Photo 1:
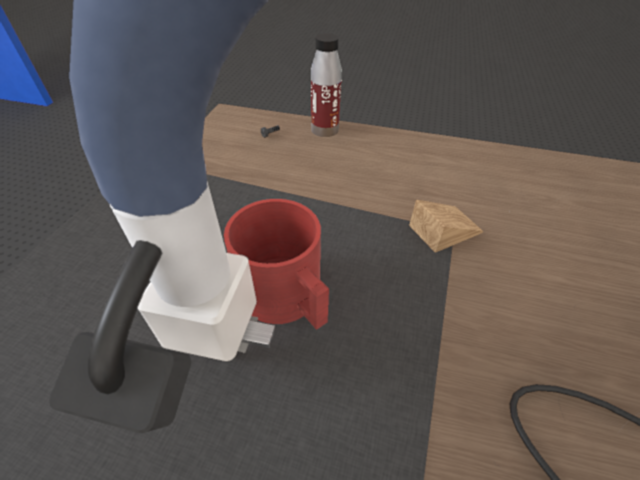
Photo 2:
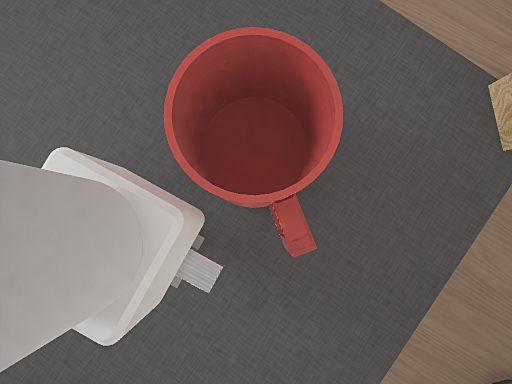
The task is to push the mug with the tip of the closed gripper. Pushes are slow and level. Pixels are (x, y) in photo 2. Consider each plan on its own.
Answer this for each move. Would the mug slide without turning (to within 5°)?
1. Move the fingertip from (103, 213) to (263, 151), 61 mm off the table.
No
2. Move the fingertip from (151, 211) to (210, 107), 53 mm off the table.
No
